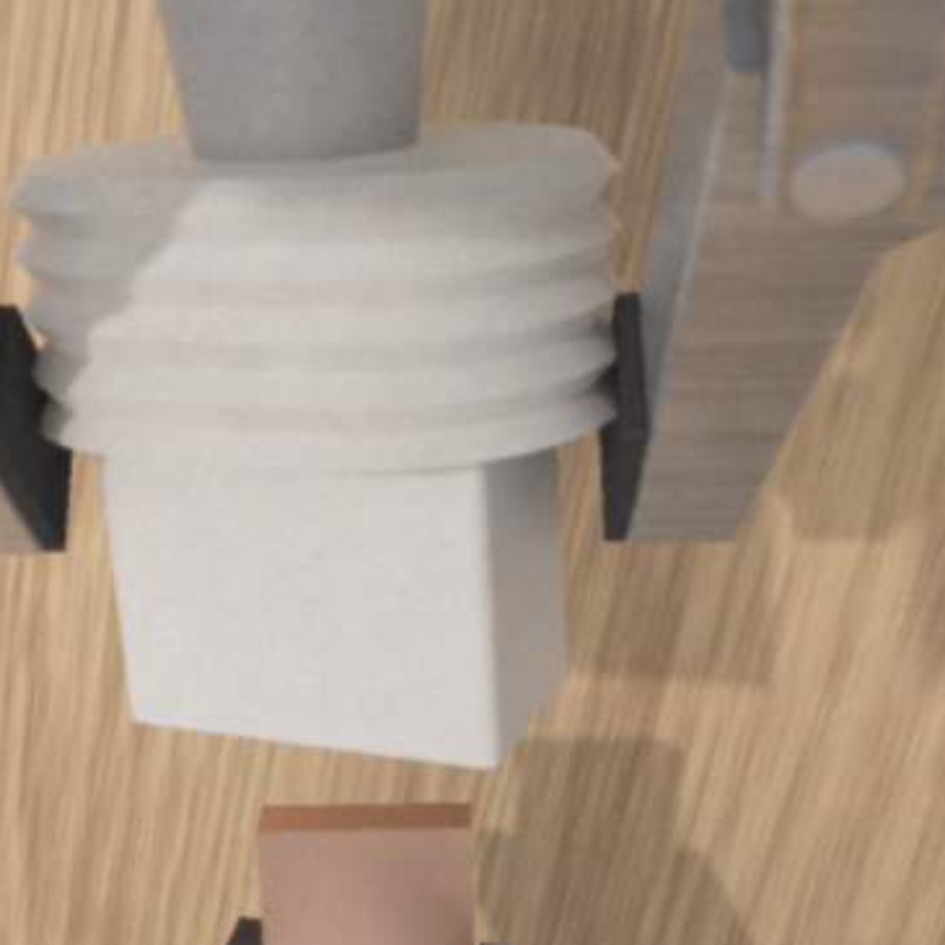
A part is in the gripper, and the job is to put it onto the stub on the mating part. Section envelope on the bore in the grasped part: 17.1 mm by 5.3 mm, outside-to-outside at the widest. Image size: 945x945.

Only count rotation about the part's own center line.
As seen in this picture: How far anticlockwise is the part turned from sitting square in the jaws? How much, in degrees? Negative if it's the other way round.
-22
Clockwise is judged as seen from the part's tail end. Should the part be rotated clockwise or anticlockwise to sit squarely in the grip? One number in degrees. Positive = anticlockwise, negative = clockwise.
+22
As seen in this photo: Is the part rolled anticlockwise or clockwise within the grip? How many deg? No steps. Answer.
clockwise, 22°
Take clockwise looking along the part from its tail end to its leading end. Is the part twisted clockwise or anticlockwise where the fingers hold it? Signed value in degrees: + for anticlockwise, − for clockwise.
-22
